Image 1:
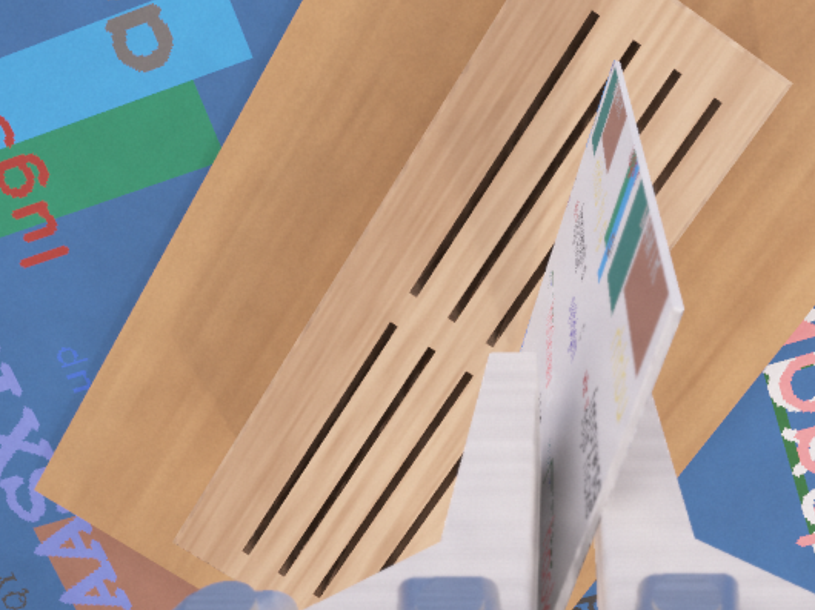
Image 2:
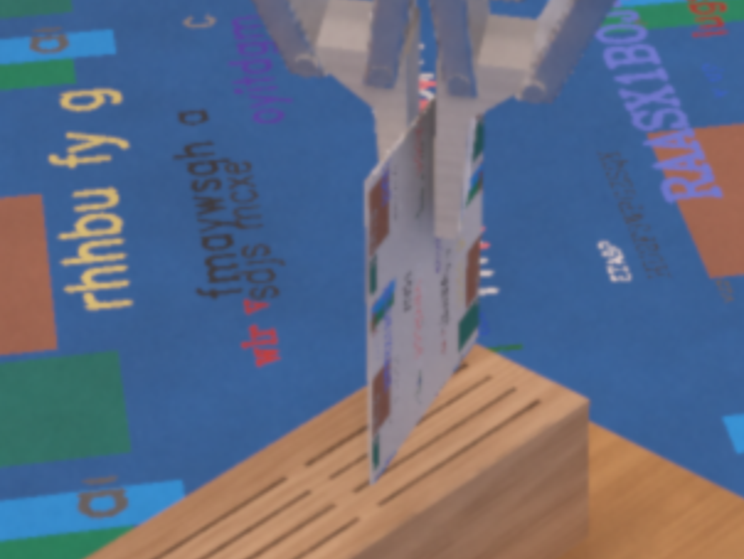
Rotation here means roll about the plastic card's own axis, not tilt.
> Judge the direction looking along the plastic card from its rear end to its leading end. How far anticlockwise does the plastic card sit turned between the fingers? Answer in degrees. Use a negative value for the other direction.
-18
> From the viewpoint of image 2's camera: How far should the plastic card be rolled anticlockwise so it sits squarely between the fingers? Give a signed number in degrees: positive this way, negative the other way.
+18
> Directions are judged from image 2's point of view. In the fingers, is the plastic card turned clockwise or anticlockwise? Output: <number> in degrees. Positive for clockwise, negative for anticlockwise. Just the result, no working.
+18
